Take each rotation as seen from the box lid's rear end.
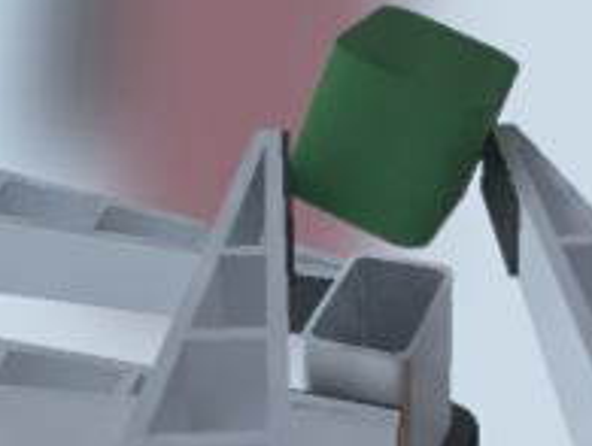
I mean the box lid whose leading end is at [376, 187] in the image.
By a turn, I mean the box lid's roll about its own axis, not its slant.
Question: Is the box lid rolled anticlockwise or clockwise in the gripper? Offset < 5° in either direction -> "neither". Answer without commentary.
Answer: clockwise

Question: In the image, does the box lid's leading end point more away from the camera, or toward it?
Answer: away
